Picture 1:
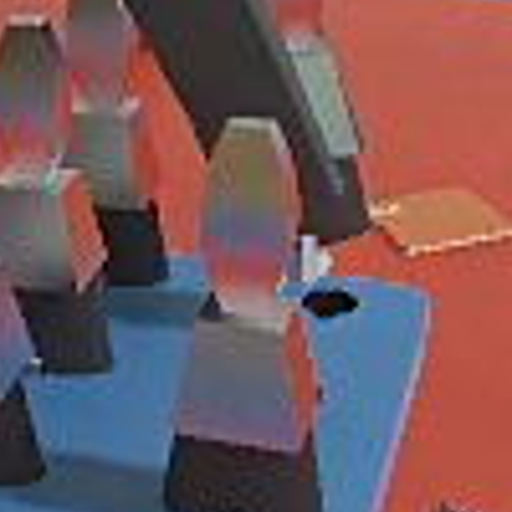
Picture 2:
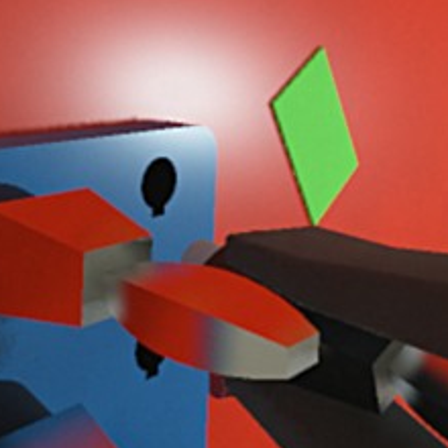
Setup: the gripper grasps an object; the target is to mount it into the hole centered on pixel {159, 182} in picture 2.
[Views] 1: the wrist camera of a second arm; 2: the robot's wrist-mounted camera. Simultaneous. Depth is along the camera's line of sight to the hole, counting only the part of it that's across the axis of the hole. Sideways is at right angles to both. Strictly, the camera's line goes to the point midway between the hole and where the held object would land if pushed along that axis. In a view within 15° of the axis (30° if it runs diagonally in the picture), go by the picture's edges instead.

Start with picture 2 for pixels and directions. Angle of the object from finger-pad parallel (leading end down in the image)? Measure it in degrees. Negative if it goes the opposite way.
-6

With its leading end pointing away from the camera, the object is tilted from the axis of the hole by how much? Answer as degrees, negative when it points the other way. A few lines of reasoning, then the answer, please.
If it were straight, the object would be seen about 53° from end-on
It's seen about 50° from end-on
Its tail end leans 53 - 50 = 3° towards the camera, so its leading end points away from the camera
=> 3

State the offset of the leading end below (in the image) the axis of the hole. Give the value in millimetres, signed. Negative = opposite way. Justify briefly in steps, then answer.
Leading end at (196, 263), hole at (159, 182)
Gap along the axis ≈ 14.8 mm
Pushed straight in, it lands at (146, 245)
Its miss has a component of 64.0 px down in the image
Scale that way ≈ 4.49 px/mm
Offset = 64.0 / 4.49 = 14.3 mm
=> 14.3

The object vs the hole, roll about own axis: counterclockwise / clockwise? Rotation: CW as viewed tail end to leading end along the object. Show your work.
Across its leading end, its midline runs from (179, 277) to (212, 249)
Matched to the hole, that would run from (179, 267) to (212, 258)
So it's rolled about 24° counterclockwise
=> counterclockwise

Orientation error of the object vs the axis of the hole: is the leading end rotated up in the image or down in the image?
up

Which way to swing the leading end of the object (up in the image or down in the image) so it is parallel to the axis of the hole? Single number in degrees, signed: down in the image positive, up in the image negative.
5

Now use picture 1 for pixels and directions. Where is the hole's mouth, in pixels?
(329, 302)

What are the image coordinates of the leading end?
(302, 267)

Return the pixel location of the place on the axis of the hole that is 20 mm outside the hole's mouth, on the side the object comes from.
(334, 217)

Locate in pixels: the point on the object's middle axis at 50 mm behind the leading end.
(287, 32)

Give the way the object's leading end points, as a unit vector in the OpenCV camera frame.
[0.11, 0.82, 0.56]

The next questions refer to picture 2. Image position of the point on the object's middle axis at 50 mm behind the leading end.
(418, 372)

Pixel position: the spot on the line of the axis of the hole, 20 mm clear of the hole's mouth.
(228, 200)

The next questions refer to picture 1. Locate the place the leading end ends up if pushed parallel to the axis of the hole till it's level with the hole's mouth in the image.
(299, 331)

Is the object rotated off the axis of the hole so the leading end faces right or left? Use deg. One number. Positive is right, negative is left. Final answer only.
5

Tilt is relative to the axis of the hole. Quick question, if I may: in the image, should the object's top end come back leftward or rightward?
It should come back 5° rightward.
